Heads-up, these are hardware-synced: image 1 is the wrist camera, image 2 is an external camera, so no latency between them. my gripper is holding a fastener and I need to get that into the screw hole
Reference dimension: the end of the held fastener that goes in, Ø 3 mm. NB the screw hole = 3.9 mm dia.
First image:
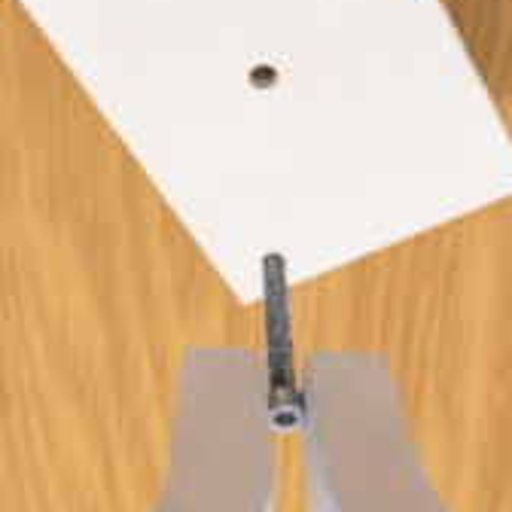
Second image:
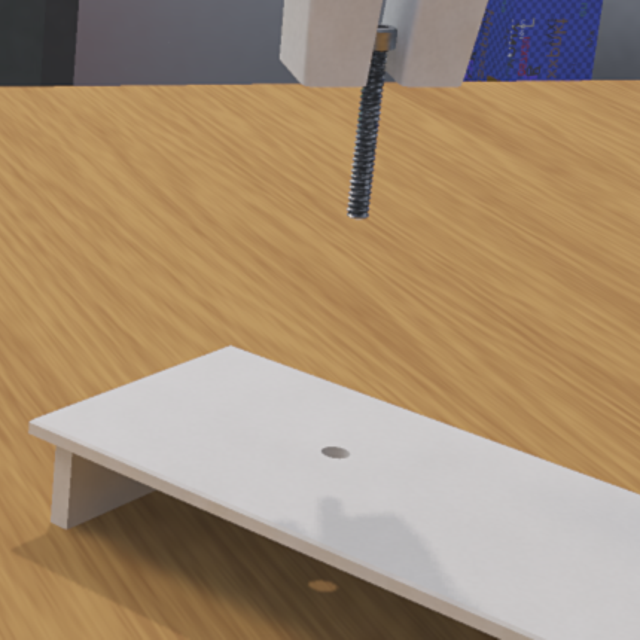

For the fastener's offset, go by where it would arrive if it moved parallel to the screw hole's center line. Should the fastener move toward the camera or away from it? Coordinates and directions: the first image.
toward
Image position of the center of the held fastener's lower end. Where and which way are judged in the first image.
x=273, y=260
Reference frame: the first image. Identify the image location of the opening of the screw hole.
x=263, y=77
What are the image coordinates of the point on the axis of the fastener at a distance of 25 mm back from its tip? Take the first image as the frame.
x=284, y=419
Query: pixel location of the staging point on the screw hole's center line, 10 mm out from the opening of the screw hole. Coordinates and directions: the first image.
x=267, y=126
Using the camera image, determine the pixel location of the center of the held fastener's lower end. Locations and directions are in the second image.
x=357, y=216
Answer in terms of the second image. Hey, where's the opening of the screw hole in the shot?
x=335, y=452
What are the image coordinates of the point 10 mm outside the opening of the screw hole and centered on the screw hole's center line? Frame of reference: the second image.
x=343, y=382
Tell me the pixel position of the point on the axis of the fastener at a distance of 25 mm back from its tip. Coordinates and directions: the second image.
x=379, y=26
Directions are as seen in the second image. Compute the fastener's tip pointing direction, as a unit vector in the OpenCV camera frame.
[-0.07, 0.95, 0.29]
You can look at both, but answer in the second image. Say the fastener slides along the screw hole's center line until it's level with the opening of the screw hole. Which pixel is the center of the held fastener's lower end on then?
x=330, y=446
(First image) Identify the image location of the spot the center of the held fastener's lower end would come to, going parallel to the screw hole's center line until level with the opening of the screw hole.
x=261, y=90
